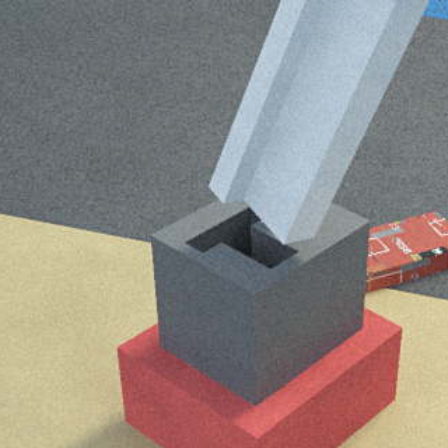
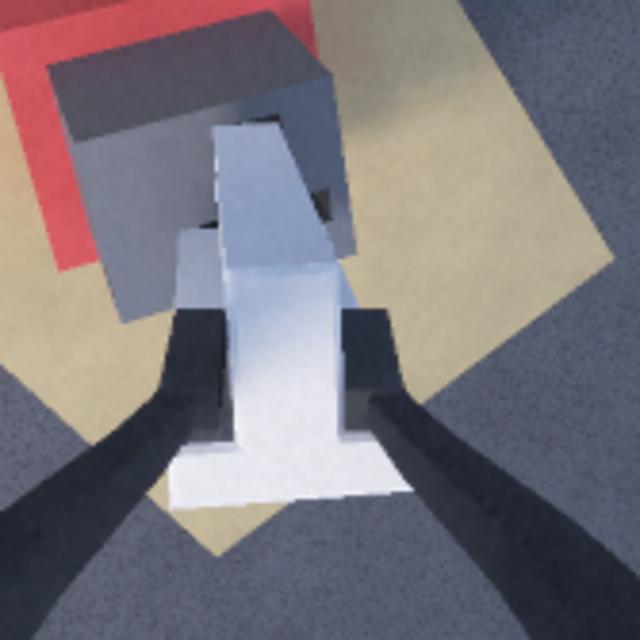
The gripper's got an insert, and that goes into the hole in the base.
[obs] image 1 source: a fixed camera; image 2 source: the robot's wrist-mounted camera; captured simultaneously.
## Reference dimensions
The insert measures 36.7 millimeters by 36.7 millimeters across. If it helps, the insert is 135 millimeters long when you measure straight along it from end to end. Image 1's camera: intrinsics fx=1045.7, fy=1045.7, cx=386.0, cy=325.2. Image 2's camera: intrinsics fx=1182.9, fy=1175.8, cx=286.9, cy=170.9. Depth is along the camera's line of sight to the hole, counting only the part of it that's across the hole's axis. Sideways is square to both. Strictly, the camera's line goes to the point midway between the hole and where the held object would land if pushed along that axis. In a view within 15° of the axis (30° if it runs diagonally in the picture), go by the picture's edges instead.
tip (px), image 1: (270, 212)
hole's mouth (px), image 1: (250, 241)
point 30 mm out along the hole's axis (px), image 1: (250, 176)
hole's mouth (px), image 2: (260, 181)
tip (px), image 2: (248, 193)
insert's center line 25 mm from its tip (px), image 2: (253, 216)
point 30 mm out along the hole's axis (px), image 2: (294, 233)
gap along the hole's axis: 13.1 mm
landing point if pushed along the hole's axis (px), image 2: (235, 172)
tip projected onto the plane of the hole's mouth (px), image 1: (270, 240)
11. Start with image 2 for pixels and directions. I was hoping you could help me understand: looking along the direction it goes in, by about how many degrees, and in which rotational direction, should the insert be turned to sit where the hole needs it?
9° counterclockwise
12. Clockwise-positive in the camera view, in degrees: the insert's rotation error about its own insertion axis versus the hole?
9°
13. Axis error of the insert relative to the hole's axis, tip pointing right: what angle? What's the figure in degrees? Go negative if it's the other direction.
4
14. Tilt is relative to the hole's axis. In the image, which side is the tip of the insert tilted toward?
Right
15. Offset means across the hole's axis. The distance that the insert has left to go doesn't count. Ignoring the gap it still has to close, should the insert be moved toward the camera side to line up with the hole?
No
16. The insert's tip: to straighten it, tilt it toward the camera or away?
Toward, by 19°.
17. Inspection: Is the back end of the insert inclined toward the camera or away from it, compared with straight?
The back end is inclined 19° toward the camera.
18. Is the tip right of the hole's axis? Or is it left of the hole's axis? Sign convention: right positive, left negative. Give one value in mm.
-4.3
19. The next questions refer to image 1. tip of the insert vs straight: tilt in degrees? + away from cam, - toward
+4°
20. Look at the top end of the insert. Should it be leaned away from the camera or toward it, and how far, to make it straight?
Away from the camera, 4 degrees
